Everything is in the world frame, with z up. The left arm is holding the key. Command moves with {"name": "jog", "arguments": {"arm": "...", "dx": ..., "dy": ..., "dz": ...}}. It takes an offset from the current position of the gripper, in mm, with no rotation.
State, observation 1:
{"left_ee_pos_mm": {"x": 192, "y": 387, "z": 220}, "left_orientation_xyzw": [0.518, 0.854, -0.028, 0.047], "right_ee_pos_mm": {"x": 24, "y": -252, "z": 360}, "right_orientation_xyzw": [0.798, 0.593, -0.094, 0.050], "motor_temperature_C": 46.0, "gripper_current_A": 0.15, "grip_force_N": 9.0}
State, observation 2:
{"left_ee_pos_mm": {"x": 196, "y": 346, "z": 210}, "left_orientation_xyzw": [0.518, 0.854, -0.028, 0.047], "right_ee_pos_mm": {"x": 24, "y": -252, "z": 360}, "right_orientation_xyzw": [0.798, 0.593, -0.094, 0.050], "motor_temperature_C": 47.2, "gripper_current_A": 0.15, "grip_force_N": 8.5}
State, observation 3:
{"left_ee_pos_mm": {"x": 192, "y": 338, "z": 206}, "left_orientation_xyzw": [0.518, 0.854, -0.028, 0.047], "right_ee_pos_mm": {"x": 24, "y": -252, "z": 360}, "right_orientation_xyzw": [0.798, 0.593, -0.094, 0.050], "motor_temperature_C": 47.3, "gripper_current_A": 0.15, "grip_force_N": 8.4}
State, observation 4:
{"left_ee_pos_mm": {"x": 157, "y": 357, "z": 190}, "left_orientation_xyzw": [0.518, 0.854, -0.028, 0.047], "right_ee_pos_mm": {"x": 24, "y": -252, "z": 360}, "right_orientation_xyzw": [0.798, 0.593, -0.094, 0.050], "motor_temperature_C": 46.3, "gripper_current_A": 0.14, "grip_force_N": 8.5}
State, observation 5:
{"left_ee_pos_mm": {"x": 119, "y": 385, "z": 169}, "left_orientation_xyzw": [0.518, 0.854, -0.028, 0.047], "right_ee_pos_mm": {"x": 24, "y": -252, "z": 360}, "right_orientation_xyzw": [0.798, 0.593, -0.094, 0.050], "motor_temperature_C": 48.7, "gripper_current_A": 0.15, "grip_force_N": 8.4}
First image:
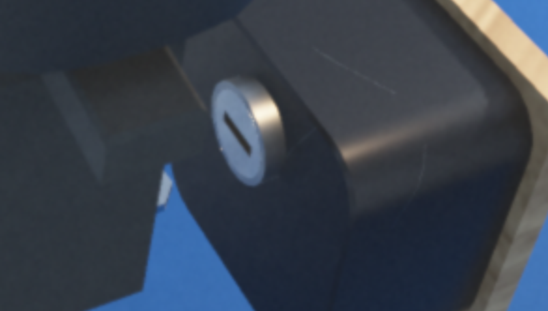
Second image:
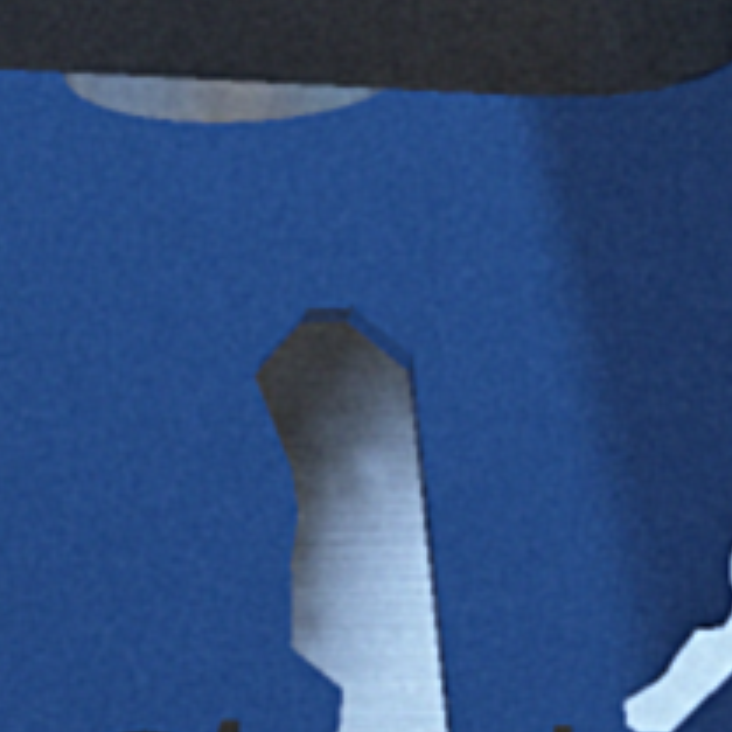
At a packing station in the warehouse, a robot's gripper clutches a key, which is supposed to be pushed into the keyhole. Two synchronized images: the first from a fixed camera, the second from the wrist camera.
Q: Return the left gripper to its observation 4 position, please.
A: {"name": "jog", "arguments": {"arm": "left", "dx": 38, "dy": -28, "dz": 21}}
